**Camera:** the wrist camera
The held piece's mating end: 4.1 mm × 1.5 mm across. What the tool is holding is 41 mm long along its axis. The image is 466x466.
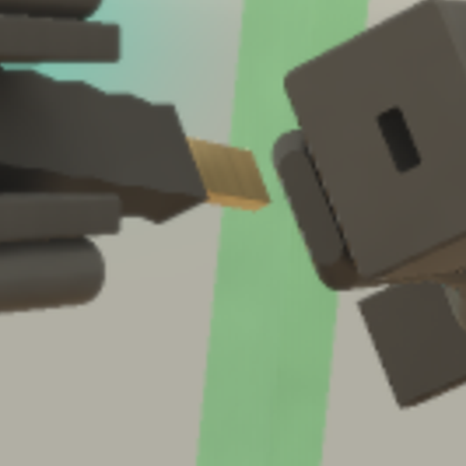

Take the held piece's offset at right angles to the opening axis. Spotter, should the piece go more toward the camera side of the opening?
Yes
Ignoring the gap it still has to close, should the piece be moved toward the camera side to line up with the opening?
Yes
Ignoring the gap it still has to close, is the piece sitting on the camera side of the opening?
No
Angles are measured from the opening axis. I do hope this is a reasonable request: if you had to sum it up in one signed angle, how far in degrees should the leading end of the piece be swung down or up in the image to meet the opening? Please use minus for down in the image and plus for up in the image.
+6°
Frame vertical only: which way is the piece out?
Toward the bottom
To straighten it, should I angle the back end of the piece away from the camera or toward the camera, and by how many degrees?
Away from the camera, 4 degrees
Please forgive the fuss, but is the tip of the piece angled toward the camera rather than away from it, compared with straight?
No
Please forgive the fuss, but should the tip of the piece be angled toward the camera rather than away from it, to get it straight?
Yes
